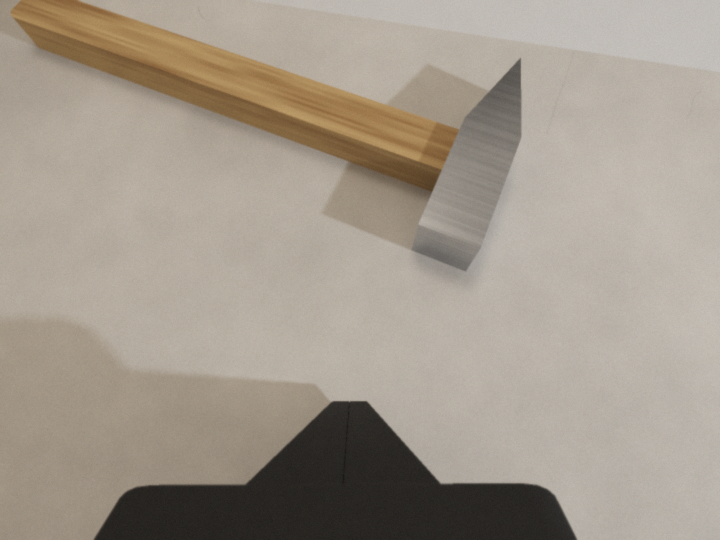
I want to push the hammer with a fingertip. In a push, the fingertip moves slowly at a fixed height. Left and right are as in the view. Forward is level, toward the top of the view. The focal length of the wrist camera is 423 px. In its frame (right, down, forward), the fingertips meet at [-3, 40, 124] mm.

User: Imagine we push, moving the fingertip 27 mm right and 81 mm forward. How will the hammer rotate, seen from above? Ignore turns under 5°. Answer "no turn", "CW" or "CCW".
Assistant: no turn
